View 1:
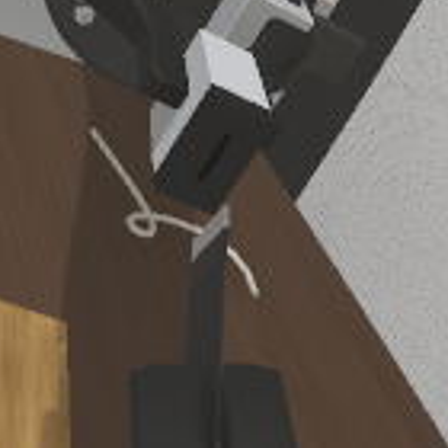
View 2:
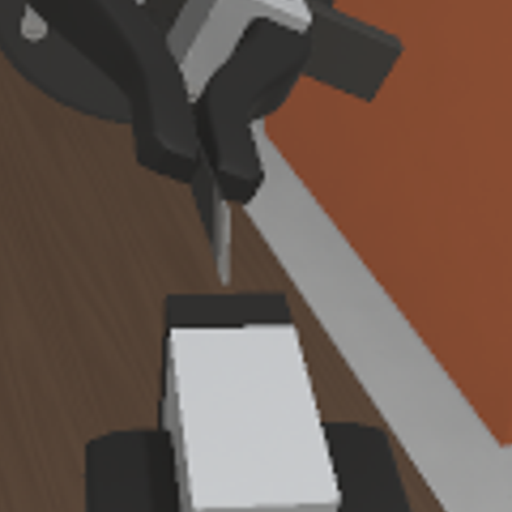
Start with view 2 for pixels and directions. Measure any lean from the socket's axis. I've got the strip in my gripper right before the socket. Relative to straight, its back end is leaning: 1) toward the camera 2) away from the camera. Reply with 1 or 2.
2
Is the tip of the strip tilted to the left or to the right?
The tip is tilted to the right.
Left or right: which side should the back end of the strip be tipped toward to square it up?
Right
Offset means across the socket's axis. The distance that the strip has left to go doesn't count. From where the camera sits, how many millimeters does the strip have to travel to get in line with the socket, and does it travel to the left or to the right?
3 mm, to the left
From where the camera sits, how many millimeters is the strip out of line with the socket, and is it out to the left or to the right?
3 mm, to the right
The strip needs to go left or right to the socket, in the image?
Left
